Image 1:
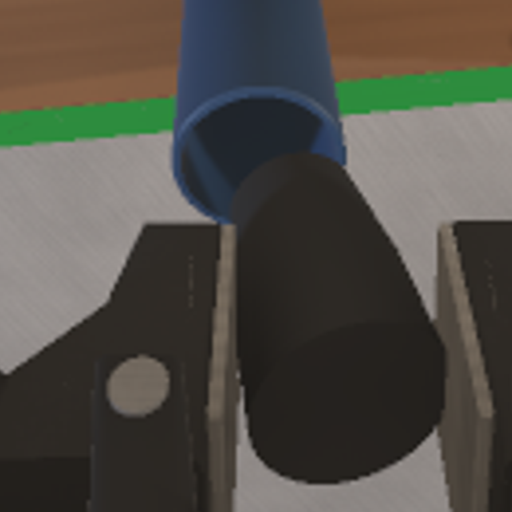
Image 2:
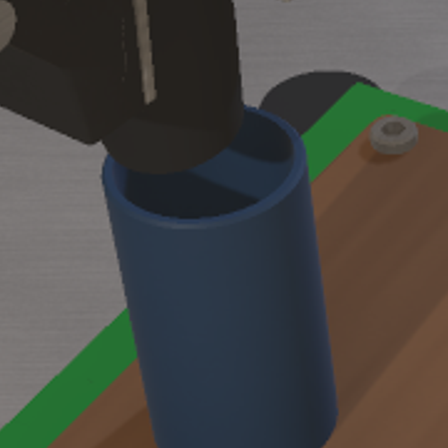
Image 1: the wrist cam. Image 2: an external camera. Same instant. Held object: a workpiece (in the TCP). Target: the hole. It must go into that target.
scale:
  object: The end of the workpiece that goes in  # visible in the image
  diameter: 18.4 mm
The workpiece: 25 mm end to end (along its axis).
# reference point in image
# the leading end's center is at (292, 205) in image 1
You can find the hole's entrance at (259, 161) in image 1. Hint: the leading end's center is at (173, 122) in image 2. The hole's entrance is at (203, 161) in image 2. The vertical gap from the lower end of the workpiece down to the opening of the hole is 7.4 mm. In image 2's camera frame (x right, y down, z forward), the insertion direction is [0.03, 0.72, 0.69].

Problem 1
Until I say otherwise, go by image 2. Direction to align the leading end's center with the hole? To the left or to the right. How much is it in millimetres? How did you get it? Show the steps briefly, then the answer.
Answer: Leading end at (173, 122), hole at (203, 161)
Gap along the axis ≈ 7.4 mm
Pushed straight in, it lands at (183, 180)
Its miss has a component of 23.3 px to the left
Scale that way ≈ 9.7 px/mm
Offset = 23.3 / 9.7 = 2.4 mm
So: 2.4 mm right
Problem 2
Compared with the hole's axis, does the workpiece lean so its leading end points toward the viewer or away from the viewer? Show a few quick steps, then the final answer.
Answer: If it were straight, the workpiece would be seen about 54° from end-on
It's seen about 48° from end-on
Its back end leans 54 - 48 = 6° toward the viewer, so its leading end points away from the viewer
So: away
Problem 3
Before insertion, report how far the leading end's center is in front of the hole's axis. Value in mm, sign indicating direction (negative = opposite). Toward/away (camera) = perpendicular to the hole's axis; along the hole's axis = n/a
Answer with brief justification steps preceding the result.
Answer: Image 2: leading end at (173, 122), hole at (203, 161)
Image 1: leading end at (292, 205), hole at (259, 161)
Let g be the gap along the axis, d the offset away from image 2's camera, and s the offset to the right in image 2
s ≈ -2.4 mm
In image 2 it looks 4.3 mm out along the axis: 0.8 g + 0.6 d = 4.3
In image 1 it looks 3.6 mm across the axis (right is positive): -0.72 d - 0.69 s = 3.6
Solving: g = 7.4 mm, d = -2.7 mm
So: 2.7
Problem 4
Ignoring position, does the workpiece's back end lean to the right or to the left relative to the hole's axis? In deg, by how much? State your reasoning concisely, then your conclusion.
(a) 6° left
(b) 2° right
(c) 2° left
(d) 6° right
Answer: Leading end at (173, 122)
10 mm back along its center line: (148, 48)
If it were straight, that would be at (158, 39)
The difference has a component of 11.8 px to the left
At about 10.3 px/mm, that's 11.8 / 10.3 = 1.1 mm
Its back end leans asin(1.1 / 10) = 6° that way, so its leading end points to the right
So: a
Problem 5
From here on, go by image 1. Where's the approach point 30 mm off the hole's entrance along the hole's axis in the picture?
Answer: (269, 392)
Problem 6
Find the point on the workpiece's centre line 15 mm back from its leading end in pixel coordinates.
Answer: (326, 315)
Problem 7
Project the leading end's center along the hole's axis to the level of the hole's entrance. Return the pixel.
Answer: (288, 159)
